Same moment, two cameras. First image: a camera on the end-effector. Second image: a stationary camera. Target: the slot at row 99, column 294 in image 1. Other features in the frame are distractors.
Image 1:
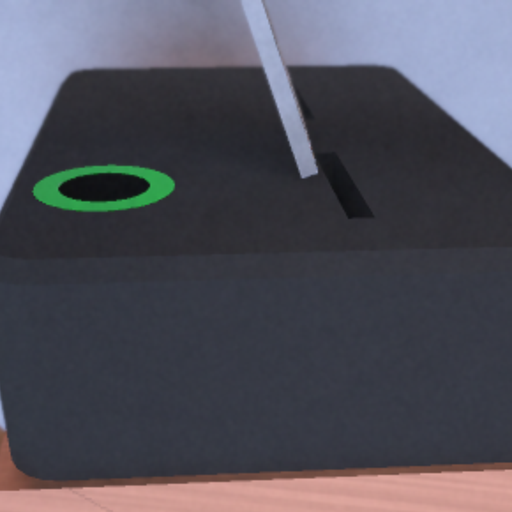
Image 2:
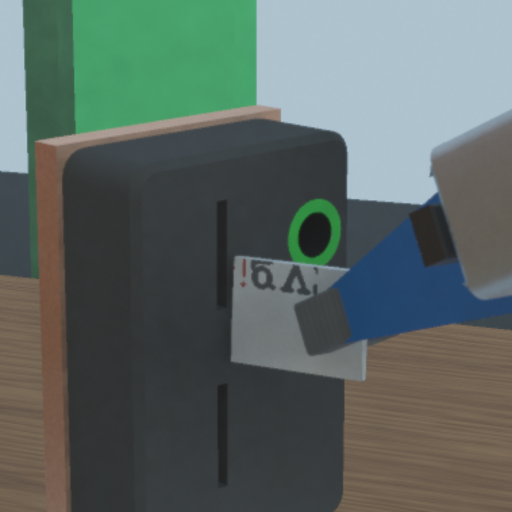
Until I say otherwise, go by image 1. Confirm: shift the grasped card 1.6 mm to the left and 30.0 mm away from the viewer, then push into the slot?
Not yet. Tilt the grasped card's tail end 21.2° to the right and 3.2° away from the viewer, pivoting on its leading end. Turn it 3.8° anticlockwise, as seen from its tail end. Then make that move, and guide it straight in.
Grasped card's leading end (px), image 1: (302, 146)
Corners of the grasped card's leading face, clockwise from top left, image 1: (289, 124), (303, 118), (318, 173), (302, 179)
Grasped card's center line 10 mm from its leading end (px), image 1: (278, 72)
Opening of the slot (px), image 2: (222, 436)
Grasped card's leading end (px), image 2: (234, 308)
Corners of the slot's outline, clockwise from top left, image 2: (217, 385), (227, 382), (227, 485), (218, 488)
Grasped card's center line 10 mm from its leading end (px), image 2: (274, 314)
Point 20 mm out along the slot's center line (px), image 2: (282, 459)
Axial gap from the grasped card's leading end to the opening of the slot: 0.7 mm
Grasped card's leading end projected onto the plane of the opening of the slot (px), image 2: (231, 308)
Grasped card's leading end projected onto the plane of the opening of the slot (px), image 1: (302, 152)
